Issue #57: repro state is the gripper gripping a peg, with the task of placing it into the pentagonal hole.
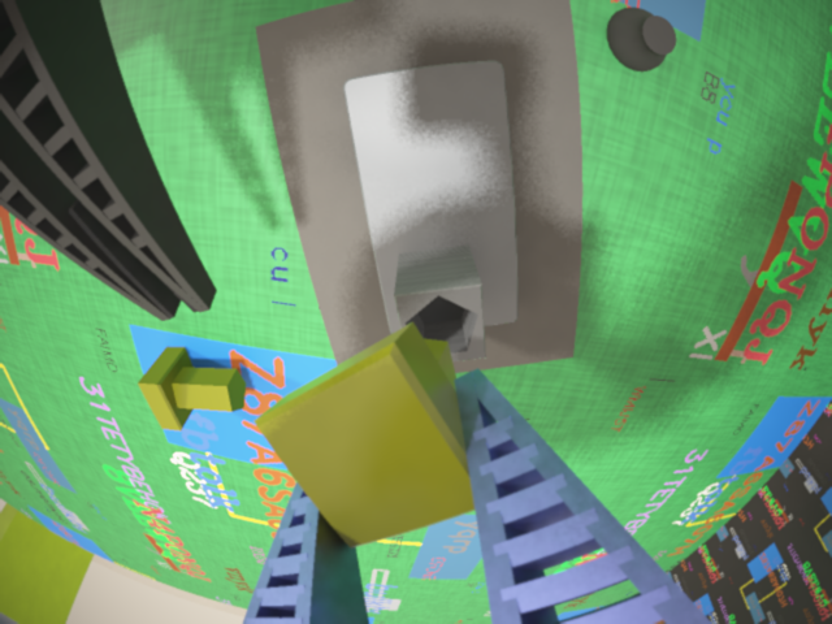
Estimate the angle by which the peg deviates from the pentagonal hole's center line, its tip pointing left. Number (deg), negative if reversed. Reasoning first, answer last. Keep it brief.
Tip at [421, 370]
30 mm back along its center line: [388, 427]
If it were straight, that would be at [422, 469]
The difference has a component of 28.9 px left
At about 5.52 px/mm, that's 28.9 / 5.52 = 5.2 mm
Its back end leans asin(5.2 / 30) = 10° that way, so its tip points right
Final answer: -10
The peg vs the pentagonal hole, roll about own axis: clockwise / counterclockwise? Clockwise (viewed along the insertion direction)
Counterclockwise
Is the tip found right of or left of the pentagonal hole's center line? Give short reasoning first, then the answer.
Tip at [421, 370], pentagonal hole at [442, 329]
Gap along the axis ≈ 14.4 mm
Pushed straight in, it lands at [420, 337]
Its miss has a component of 22.3 px left
Scale that way ≈ 3.65 px/mm
Offset = 22.3 / 3.65 = 6.1 mm
Final answer: Left
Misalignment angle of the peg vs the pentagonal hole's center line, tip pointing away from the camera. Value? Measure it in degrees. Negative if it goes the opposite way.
+19
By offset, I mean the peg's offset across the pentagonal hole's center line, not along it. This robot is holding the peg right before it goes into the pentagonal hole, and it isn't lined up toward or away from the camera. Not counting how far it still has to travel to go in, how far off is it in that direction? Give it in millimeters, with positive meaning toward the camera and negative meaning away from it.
-2.4 mm
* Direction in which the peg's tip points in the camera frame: [0.18, -0.20, 0.96]
